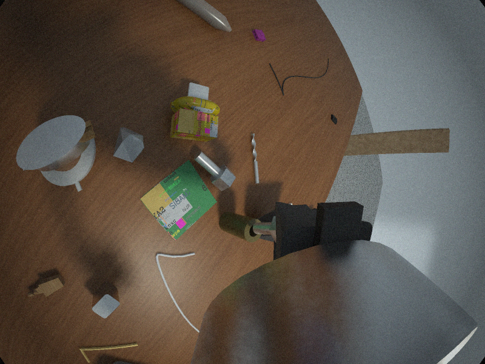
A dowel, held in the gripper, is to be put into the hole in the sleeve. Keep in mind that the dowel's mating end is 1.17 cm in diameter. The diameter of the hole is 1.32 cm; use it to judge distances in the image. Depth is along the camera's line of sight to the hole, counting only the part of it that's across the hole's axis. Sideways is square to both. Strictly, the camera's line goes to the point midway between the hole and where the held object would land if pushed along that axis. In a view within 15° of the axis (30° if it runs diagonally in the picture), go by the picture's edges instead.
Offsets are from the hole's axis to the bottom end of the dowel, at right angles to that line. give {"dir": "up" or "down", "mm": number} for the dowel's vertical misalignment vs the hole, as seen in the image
{"dir": "up", "mm": 3.6}
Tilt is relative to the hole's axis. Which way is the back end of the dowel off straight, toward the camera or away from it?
Toward the camera, by 7.6°.
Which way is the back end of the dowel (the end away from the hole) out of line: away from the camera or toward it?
Toward it
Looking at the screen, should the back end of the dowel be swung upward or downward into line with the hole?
downward
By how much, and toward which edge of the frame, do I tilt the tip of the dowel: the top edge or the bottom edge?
9.8° toward the top edge
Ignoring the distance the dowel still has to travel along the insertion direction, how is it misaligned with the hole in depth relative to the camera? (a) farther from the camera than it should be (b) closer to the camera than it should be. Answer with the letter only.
b
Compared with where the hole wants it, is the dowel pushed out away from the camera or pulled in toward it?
Pulled in
